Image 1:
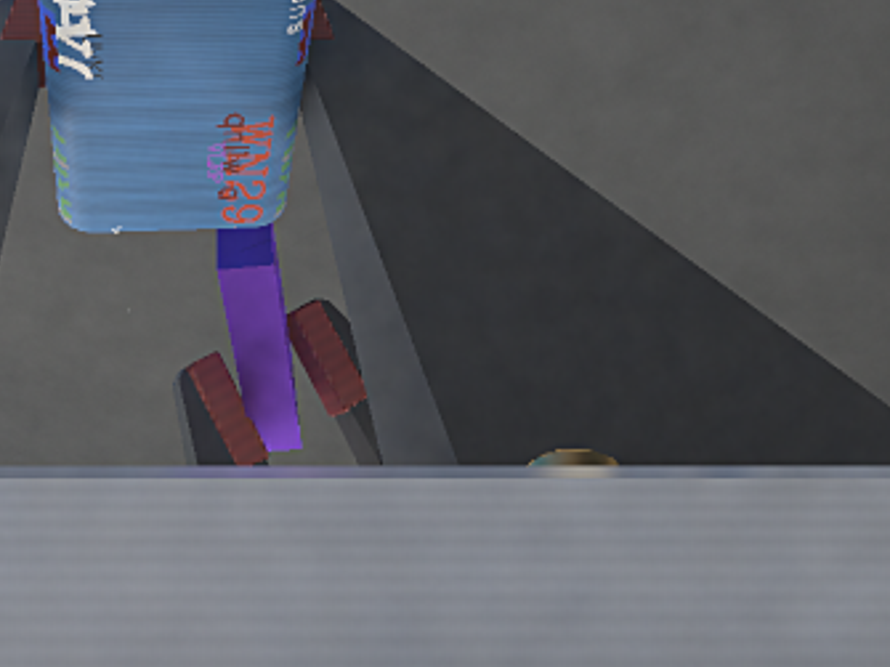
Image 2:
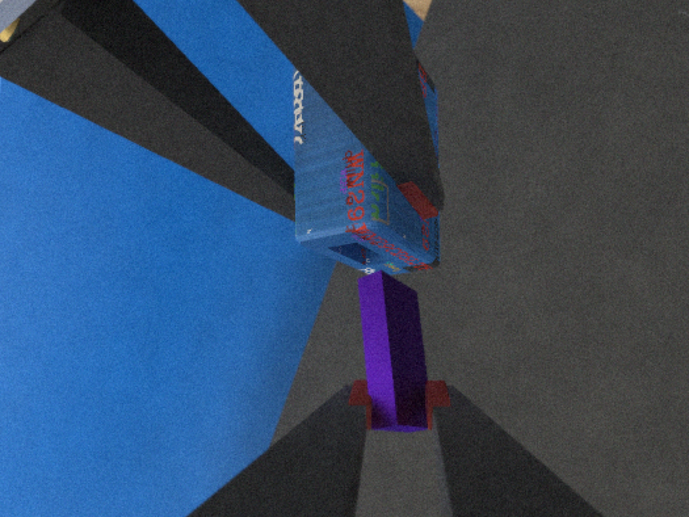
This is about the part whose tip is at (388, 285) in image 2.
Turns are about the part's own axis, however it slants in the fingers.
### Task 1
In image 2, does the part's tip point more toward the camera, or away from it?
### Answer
away
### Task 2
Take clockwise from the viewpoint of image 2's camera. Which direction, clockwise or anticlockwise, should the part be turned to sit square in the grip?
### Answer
clockwise
